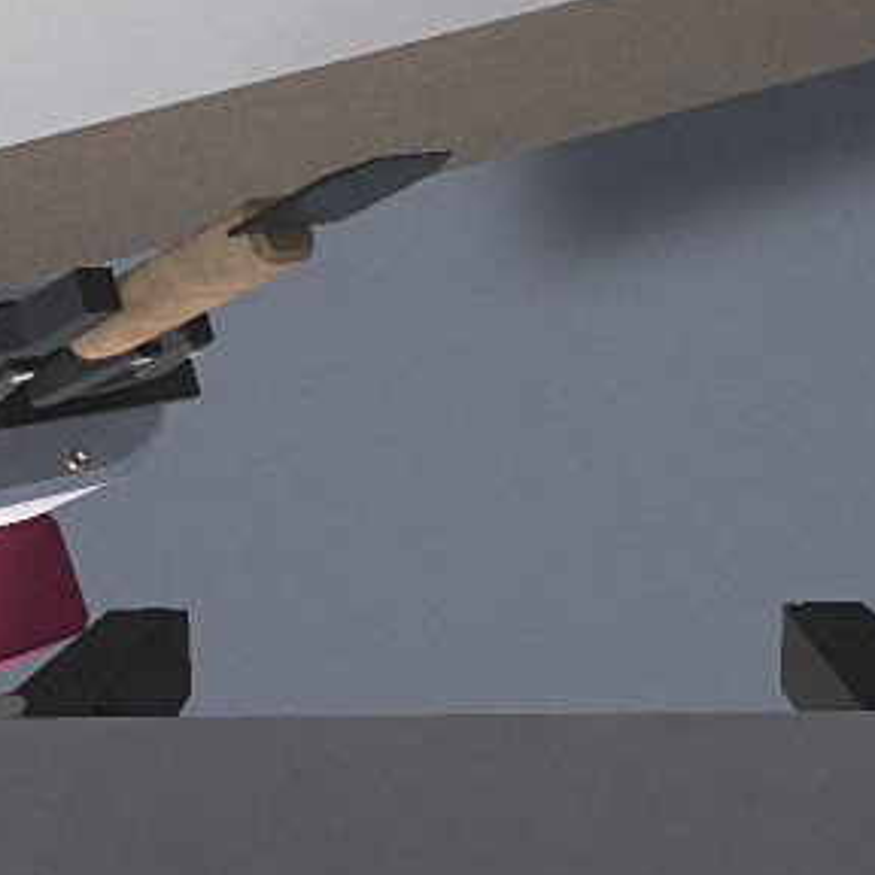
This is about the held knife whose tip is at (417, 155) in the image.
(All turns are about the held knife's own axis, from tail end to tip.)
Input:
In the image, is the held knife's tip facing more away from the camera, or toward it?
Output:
Toward
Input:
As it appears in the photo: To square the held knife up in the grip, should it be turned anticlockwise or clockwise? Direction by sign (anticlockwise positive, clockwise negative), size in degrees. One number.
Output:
-4.9
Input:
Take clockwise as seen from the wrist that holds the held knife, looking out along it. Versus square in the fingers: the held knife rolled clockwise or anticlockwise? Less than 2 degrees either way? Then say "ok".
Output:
Clockwise
